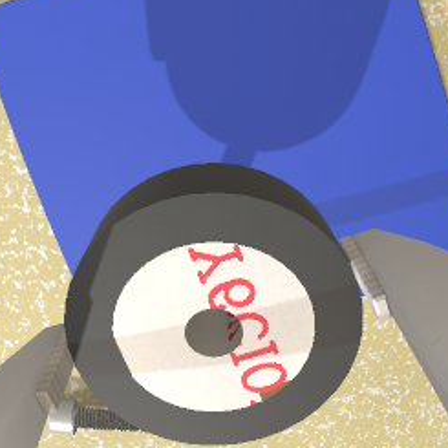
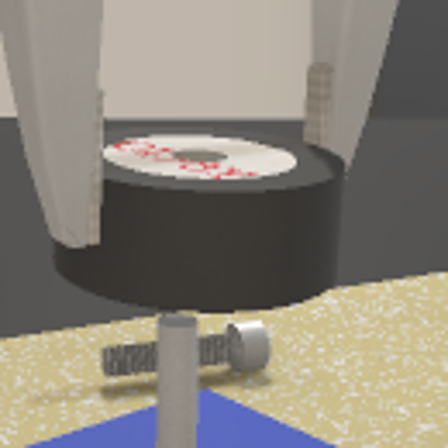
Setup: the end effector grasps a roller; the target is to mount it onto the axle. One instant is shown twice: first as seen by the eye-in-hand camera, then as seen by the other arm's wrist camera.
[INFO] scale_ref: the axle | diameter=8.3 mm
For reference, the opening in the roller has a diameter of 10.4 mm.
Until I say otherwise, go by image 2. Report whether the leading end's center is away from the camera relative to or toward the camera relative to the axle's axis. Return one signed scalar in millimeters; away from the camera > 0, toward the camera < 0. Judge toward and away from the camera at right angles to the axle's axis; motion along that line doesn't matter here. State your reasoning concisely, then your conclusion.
Image 2: leading end at [194, 267], axle at [177, 320]
Image 1: leading end at [213, 283], axle at [208, 295]
Let g be the gap along the axis, d the offset away from image 2's camera, and s the offset to the right in image 2
s ≈ 3.1 mm
In image 2 it looks 10.1 mm out along the axis: 0.94 g + 0.33 d = 10.1
In image 1 it looks -2.4 mm out along the axis: 0.45 g + 0.8 d - 0.39 s = -2.4
Solving: g = 14.0 mm, d = -9.4 mm
So: -9.4
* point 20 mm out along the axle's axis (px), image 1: [210, 337]
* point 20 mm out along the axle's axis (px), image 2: [178, 223]
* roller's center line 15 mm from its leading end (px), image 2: [197, 190]
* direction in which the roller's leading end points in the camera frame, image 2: [-0.03, 0.98, 0.21]
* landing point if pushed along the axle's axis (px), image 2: [193, 337]
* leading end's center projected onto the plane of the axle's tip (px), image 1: [211, 257]
